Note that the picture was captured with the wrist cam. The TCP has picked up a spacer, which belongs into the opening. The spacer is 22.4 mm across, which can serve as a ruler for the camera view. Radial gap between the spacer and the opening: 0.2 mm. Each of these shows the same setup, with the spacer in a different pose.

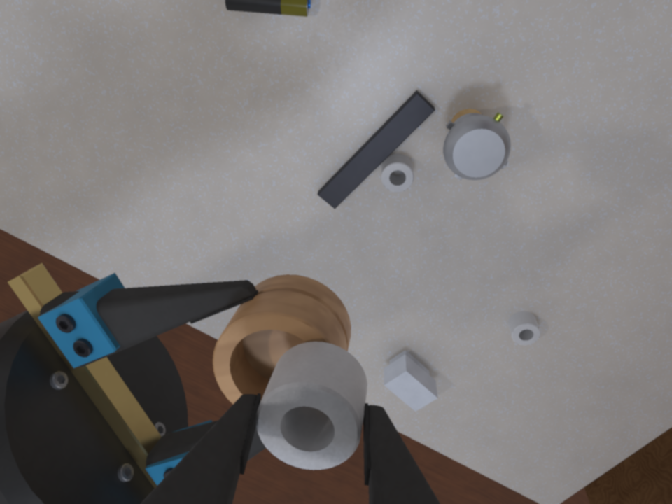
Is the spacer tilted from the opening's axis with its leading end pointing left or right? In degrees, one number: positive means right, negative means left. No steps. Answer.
0
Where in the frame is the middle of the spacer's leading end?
x=320, y=383
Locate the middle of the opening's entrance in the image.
x=275, y=371
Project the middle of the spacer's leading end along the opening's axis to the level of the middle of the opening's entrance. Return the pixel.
x=321, y=379
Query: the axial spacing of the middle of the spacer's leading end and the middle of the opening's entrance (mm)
1.6

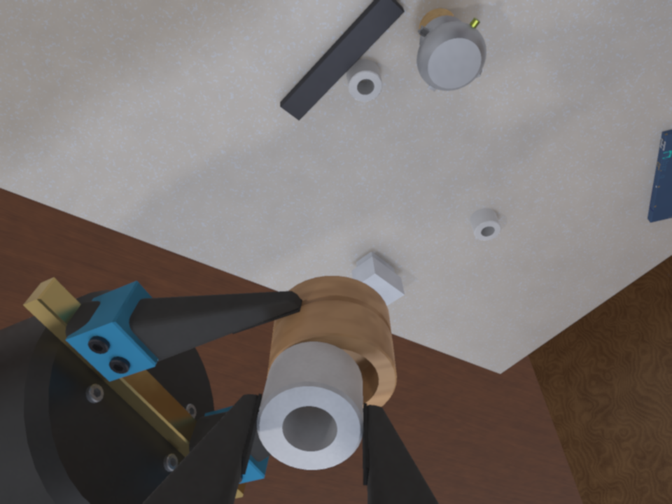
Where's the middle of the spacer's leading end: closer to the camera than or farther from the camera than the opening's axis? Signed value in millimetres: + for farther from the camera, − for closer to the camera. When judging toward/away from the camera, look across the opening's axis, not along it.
-3.1
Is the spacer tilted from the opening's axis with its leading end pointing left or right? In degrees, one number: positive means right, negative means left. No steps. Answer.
2
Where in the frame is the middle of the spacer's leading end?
x=315, y=383
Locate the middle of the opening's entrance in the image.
x=331, y=382
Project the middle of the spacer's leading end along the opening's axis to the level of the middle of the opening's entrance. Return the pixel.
x=315, y=372
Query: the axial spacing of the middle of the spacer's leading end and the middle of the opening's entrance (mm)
3.3

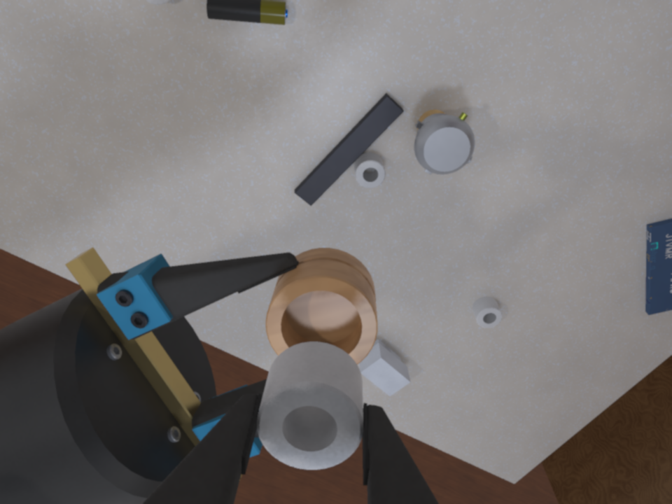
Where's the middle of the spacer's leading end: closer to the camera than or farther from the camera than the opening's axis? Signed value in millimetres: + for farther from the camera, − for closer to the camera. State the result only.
0.0
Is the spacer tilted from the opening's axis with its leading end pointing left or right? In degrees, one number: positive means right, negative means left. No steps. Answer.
0
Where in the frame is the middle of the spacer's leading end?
x=315, y=383
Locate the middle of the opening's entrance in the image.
x=321, y=327
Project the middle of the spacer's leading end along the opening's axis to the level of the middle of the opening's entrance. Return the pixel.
x=321, y=327
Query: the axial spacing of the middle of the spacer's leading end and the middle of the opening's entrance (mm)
27.3

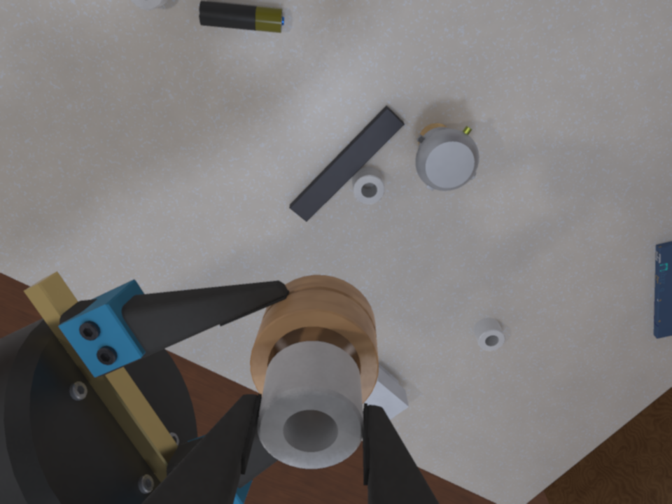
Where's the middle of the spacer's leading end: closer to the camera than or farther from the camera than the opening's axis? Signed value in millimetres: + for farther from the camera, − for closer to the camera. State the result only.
0.1
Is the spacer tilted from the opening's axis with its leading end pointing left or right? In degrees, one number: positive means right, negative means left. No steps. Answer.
-3
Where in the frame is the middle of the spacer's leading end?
x=313, y=380
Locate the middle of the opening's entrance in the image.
x=314, y=368
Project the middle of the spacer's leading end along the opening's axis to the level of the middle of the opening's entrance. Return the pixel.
x=314, y=368
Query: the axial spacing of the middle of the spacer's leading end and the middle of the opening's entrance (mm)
5.4

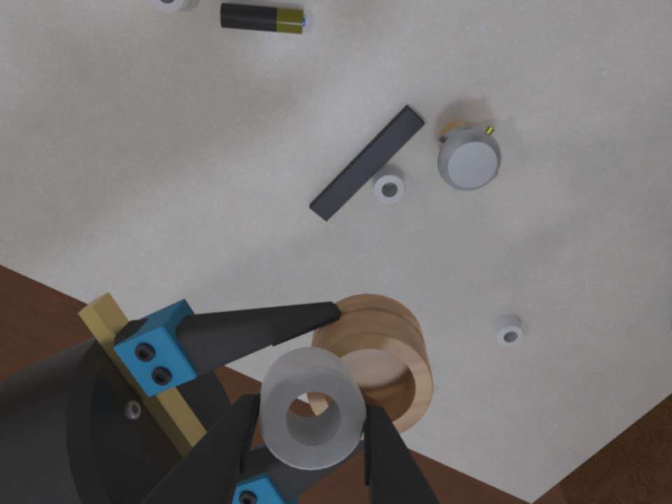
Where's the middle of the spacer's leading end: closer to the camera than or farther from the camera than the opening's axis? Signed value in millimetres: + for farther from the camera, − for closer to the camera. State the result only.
-2.2
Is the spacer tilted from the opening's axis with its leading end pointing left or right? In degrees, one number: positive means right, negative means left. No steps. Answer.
-8
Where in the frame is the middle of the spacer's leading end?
x=308, y=393
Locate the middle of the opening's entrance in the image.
x=369, y=389
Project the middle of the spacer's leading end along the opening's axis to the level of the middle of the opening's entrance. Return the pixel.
x=310, y=378
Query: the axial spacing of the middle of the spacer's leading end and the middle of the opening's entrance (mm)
6.2

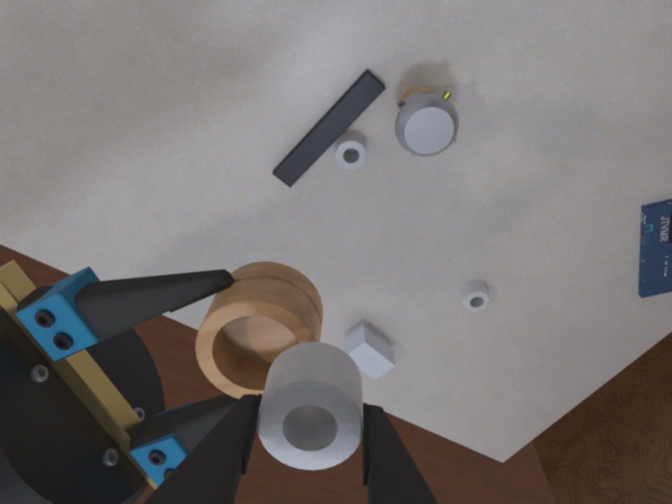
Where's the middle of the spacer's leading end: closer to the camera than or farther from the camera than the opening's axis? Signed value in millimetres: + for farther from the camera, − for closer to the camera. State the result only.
-3.1
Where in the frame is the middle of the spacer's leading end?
x=314, y=383
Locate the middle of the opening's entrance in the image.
x=256, y=354
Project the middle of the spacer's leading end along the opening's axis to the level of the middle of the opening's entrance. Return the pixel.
x=317, y=355
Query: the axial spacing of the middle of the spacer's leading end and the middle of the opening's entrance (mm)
11.7

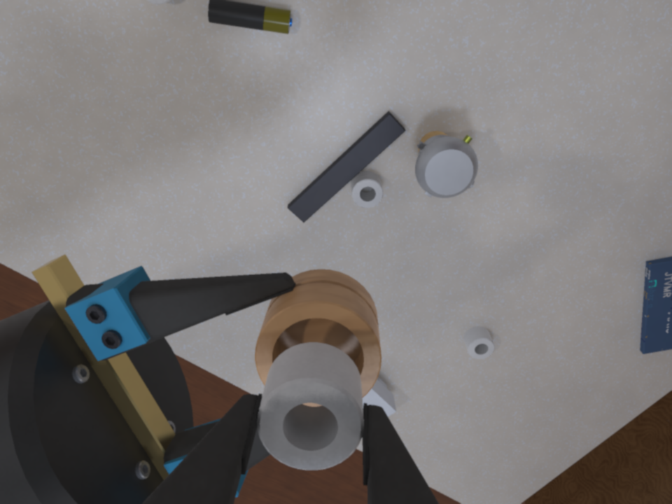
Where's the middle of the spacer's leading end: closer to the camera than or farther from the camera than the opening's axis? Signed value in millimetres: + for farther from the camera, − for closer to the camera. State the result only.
2.3
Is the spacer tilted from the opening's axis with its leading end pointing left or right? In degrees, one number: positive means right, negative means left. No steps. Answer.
-1
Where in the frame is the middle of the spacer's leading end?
x=313, y=385
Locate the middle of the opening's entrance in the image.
x=317, y=359
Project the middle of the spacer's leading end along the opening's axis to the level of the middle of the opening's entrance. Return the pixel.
x=316, y=367
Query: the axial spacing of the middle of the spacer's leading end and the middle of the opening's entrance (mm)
8.1

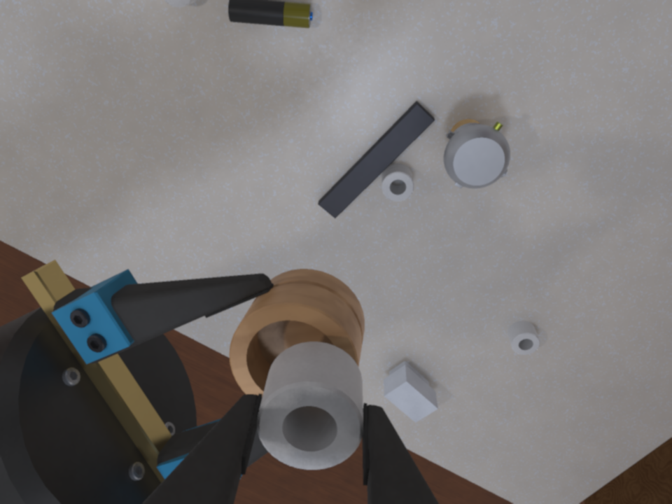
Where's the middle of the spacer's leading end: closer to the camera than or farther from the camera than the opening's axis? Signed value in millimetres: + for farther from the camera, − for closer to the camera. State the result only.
1.2
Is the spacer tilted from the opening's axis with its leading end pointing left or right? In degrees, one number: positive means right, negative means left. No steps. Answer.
-5
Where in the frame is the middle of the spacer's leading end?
x=315, y=383
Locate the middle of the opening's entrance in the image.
x=292, y=363
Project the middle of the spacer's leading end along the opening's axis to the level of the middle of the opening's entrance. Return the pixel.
x=317, y=375
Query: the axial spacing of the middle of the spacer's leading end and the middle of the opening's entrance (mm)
3.3
